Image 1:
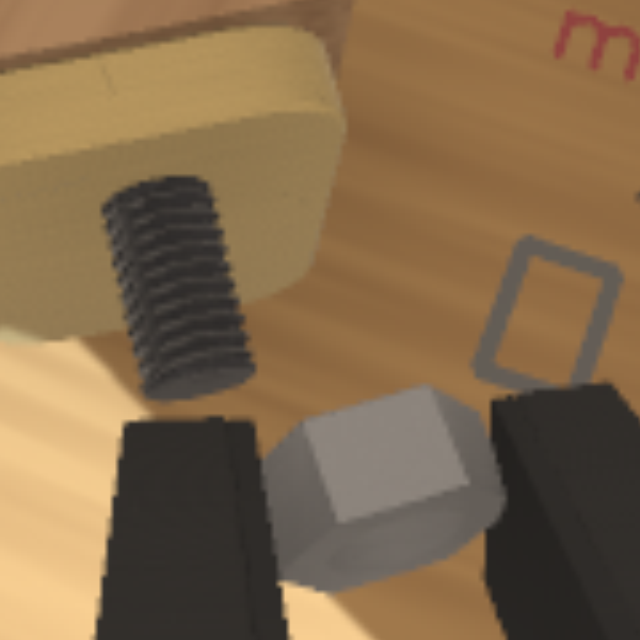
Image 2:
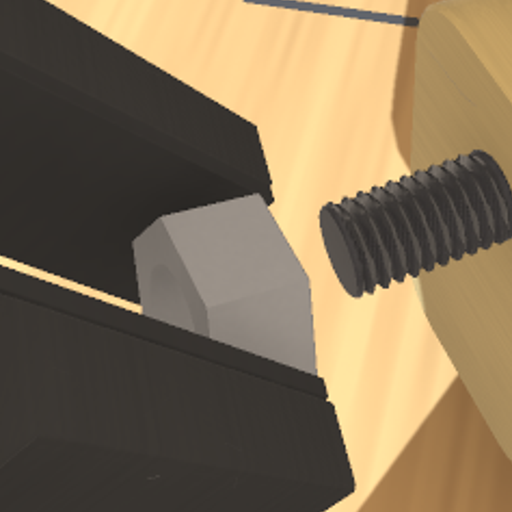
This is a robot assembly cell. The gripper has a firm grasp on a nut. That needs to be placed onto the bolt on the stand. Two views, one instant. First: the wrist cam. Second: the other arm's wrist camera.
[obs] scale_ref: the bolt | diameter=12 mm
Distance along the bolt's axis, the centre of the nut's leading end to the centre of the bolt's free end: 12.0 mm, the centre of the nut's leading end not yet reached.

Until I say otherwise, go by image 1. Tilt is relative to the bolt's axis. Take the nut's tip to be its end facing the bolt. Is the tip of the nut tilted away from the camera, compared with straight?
Yes
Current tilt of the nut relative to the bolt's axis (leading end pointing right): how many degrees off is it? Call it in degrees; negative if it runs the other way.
-3.8
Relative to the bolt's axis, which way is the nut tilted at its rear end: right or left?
right
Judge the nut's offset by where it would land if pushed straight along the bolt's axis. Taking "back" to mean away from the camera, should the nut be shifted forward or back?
back
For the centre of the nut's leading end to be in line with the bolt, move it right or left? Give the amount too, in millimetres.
left, 13 mm
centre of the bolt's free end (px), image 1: (200, 385)
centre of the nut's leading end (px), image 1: (360, 444)
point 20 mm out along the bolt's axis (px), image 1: (247, 575)
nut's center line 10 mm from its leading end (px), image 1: (396, 540)
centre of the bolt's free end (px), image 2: (337, 253)
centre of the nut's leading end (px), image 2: (271, 298)
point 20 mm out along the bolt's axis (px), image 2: (173, 314)
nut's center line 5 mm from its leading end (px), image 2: (224, 311)
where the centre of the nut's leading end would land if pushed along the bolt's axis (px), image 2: (381, 256)
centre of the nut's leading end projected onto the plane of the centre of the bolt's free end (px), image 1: (326, 322)
